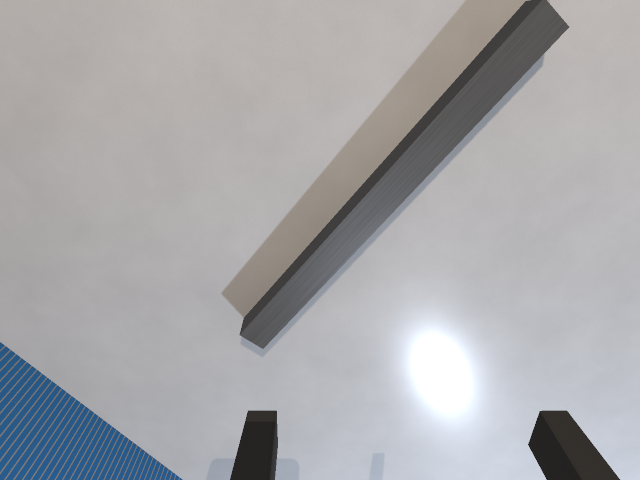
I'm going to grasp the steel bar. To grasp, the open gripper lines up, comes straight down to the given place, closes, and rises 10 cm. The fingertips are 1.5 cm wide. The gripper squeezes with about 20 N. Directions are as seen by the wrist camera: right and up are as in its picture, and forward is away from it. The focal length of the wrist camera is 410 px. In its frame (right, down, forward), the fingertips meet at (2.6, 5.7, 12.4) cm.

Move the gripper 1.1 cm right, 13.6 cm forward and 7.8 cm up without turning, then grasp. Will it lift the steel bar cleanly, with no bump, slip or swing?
No

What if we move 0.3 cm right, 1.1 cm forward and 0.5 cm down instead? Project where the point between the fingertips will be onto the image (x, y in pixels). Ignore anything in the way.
(409, 426)

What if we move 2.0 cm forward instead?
(394, 402)

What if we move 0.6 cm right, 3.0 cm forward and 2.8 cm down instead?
(405, 465)
